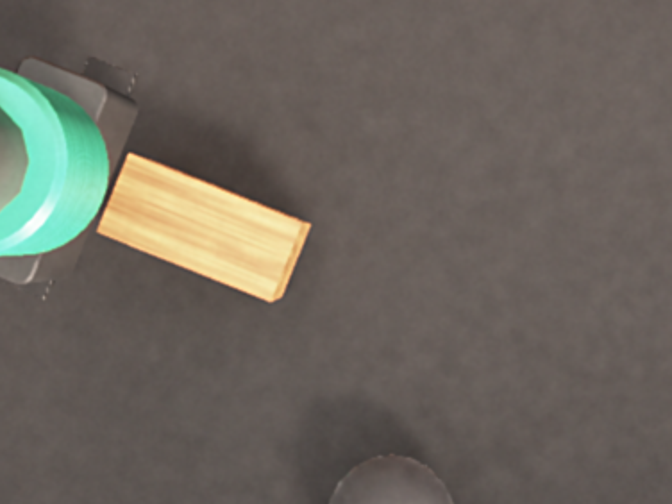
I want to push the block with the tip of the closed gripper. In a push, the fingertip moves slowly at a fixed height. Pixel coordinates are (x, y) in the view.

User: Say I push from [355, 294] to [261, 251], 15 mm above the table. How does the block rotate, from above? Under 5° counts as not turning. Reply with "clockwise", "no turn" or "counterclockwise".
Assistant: no turn

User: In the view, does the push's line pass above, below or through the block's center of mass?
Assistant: Through it

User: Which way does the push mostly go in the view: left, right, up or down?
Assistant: left
